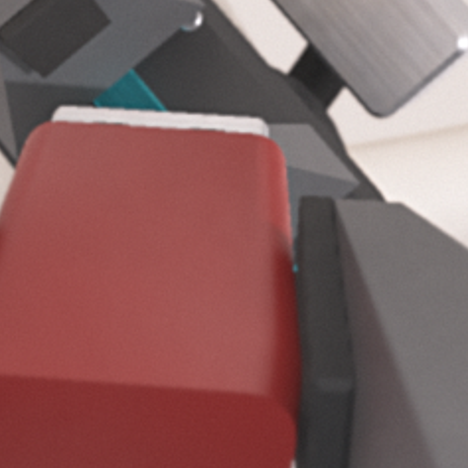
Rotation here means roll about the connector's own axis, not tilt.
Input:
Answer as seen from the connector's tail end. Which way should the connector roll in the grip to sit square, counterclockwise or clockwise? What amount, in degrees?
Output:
counterclockwise, 2°
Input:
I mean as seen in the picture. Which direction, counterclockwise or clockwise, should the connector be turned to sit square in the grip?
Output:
counterclockwise
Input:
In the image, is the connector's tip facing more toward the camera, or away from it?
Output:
away
